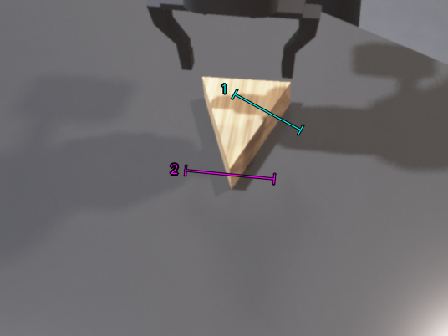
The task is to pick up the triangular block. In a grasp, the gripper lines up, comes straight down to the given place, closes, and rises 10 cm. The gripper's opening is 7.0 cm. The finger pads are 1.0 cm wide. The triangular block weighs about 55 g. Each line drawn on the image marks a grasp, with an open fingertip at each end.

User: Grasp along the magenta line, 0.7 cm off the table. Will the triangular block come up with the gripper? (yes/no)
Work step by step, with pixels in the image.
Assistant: Open fingertips: (185, 170) and (274, 178)
Way in: clear.
The fingers overlap it by 1.8 cm from their tips.
Width at the pads: 0.9 cm
Once gripped, the pads press on it about 20° from head-on.
Weight: about 55 g
Center of mass: (241, 117), 5.7 cm horizontally from the middle of where it's gripped
The pads can hold that.
Answer: yes
